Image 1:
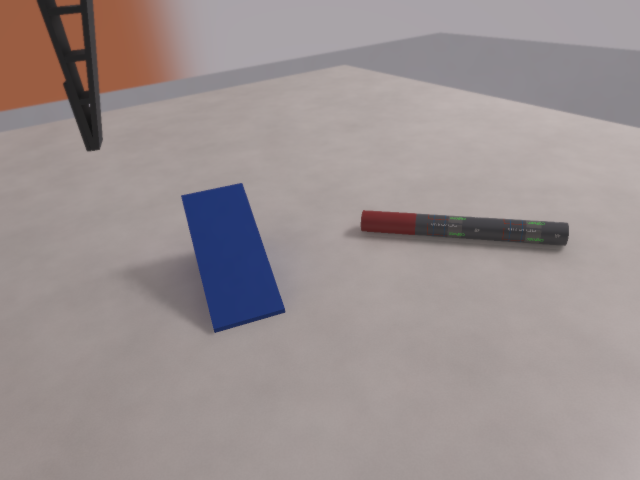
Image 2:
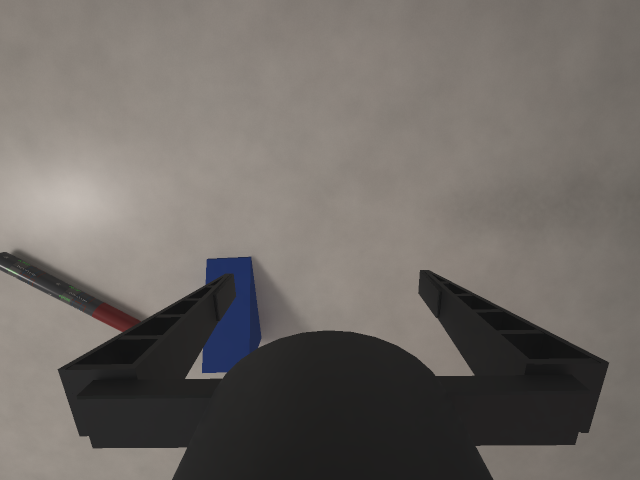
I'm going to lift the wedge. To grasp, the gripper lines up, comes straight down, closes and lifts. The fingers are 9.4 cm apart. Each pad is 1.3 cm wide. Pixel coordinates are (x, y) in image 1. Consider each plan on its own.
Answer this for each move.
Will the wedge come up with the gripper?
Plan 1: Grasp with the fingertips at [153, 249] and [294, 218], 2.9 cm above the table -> Yes
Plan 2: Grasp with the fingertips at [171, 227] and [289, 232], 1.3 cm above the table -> No
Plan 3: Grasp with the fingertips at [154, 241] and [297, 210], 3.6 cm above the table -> No
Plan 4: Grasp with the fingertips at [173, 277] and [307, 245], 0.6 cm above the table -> Yes
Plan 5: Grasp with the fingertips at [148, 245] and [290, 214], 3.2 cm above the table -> Yes
